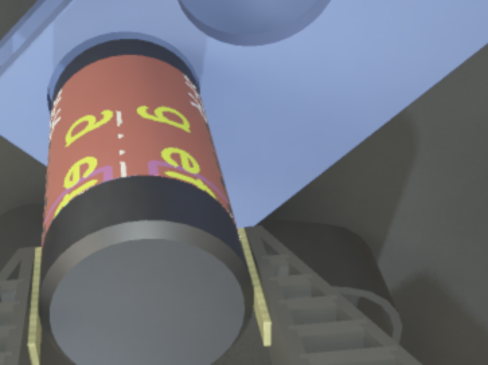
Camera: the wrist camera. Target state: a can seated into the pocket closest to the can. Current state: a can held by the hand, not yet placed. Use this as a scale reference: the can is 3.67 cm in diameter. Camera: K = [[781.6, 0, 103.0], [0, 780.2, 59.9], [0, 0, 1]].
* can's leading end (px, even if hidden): [125, 101]
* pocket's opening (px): [123, 99]
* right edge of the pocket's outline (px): [200, 94]
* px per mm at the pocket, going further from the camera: 3.3
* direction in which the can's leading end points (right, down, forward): [-0.02, -0.45, 0.89]
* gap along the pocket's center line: 1 mm
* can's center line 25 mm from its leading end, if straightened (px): [129, 162]
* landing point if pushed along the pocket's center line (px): [125, 99]
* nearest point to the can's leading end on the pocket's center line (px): [123, 101]
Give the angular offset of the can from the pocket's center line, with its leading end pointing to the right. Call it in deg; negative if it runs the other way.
-1
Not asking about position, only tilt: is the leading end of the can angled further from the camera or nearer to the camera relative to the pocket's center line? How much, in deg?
3° further
